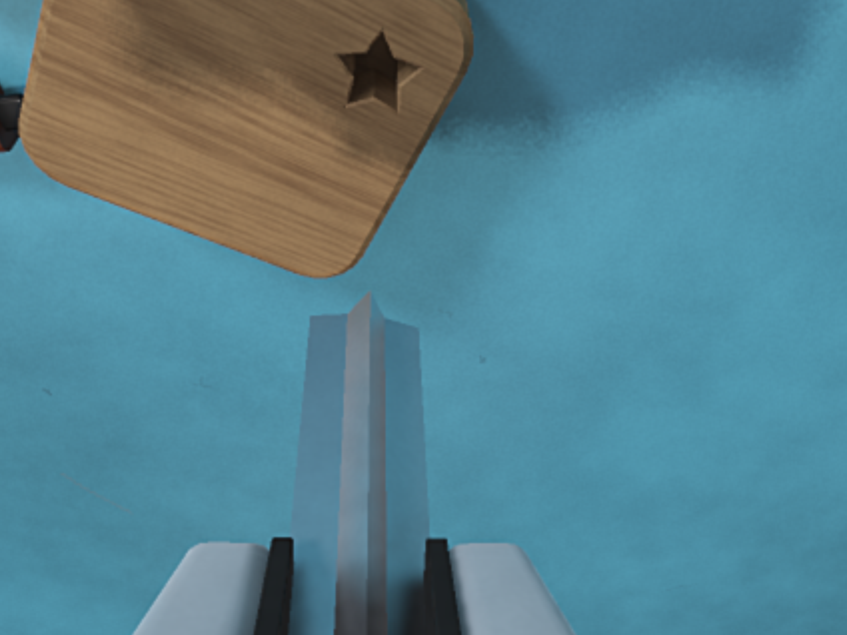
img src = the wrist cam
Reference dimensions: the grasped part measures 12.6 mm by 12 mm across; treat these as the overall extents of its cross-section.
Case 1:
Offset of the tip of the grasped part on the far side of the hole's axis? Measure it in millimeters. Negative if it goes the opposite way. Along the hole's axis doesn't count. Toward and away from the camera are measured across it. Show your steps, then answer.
Tip at (362, 331), hole at (377, 75)
Gap along the axis ≈ 68.8 mm
Pushed straight in, it lands at (367, 80)
Its miss has a component of 4.9 px away from the camera
Scale that way ≈ 5.53 px/mm
Offset = 4.9 / 5.53 = 0.9 mm
Final answer: 0.9

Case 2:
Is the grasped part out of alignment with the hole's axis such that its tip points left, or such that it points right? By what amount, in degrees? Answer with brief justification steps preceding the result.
Tip at (362, 331)
30 mm back along its center line: (358, 542)
If it were straight, that would be at (358, 542)
The difference has a component of 0.2 px left
At about 10.89 px/mm, that's 0.2 / 10.89 = 0.0 mm
Its tail end leans asin(0.0 / 30) = 0° that way
Final answer: 0°

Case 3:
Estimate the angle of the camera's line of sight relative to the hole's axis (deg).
24°

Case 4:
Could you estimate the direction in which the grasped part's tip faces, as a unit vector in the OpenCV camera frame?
[-0.05, -0.70, 0.71]

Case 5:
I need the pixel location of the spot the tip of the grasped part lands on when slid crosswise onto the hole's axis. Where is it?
(376, 326)
